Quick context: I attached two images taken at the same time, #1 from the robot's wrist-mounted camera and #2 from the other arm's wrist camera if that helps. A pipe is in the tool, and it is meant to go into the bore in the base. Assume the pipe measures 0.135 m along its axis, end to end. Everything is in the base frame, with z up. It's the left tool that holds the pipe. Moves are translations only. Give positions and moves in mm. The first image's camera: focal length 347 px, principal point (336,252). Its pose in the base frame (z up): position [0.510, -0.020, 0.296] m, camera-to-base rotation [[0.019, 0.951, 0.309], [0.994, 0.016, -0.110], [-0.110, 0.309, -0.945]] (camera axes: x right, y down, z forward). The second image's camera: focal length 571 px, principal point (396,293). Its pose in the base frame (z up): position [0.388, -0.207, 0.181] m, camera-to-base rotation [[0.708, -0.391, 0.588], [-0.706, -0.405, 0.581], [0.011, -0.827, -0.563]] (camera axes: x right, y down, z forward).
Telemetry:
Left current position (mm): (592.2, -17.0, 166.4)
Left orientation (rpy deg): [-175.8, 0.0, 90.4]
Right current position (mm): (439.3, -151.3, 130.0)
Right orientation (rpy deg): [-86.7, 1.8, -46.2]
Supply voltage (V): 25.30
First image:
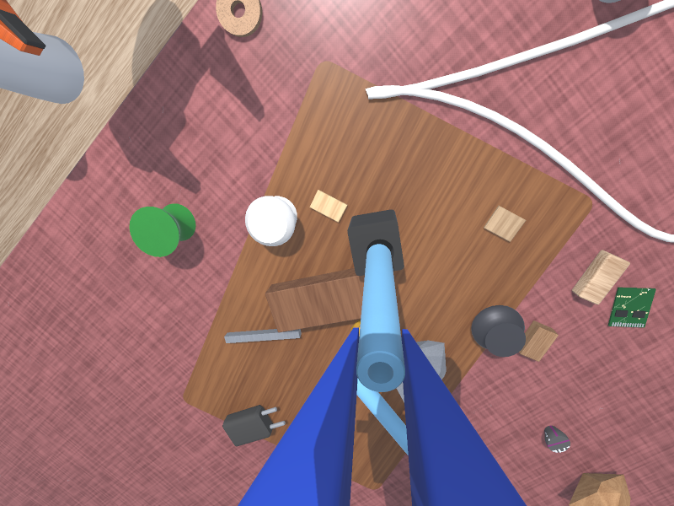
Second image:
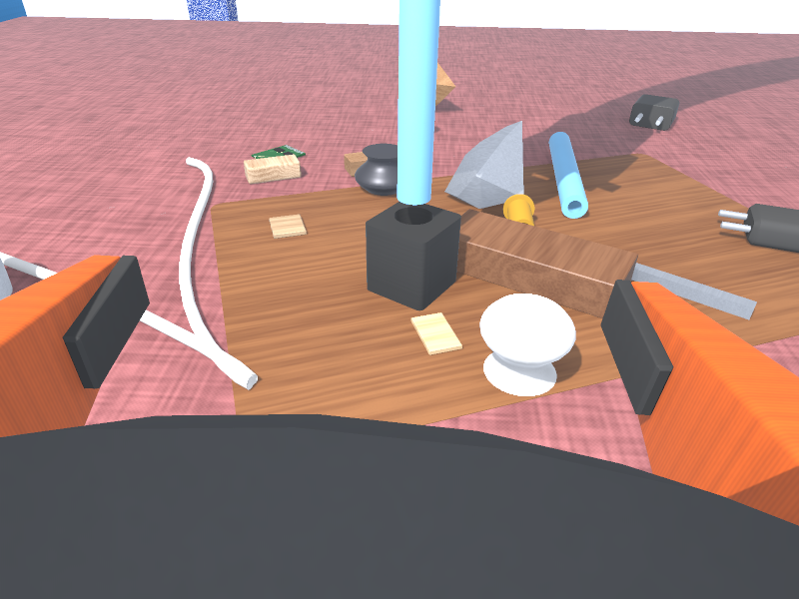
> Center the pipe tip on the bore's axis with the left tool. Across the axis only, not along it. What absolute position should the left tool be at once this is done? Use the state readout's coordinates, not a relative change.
(593.5, -16.0, 166.4)
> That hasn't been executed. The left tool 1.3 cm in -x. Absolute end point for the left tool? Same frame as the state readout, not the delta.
(579.2, -17.0, 166.4)
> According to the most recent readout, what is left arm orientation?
[-175.8, 0.0, 90.4]
